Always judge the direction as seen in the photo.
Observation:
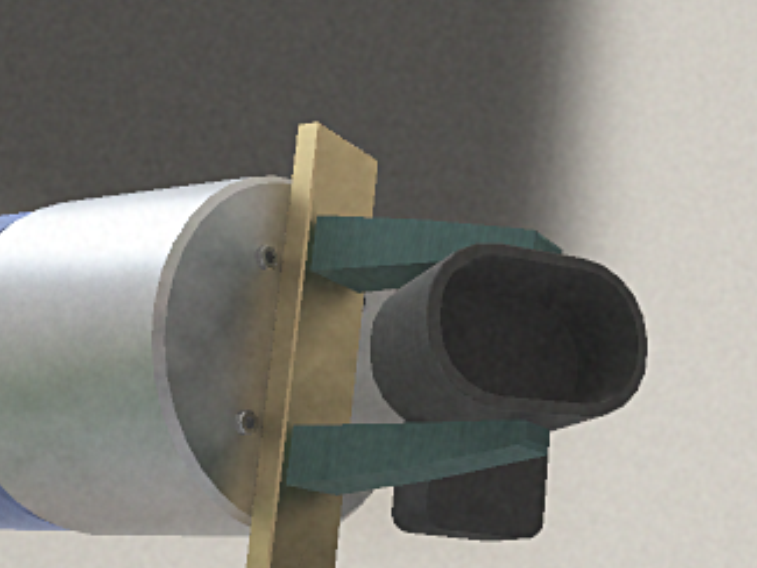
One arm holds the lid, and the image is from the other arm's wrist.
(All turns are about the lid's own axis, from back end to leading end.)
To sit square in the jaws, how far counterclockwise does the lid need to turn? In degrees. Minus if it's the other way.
-5
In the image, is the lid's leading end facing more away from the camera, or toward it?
Toward
